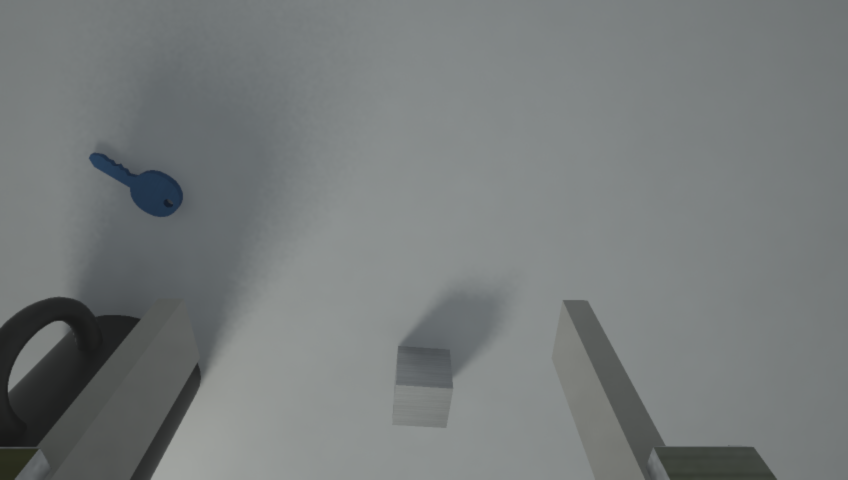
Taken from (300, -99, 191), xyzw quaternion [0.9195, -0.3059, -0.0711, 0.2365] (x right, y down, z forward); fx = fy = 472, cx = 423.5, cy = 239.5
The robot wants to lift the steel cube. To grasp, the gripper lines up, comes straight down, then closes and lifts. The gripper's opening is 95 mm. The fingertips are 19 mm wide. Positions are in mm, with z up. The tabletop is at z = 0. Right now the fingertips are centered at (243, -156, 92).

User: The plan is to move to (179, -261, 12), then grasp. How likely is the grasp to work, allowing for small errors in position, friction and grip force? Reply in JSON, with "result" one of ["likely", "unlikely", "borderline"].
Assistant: {"result": "borderline"}
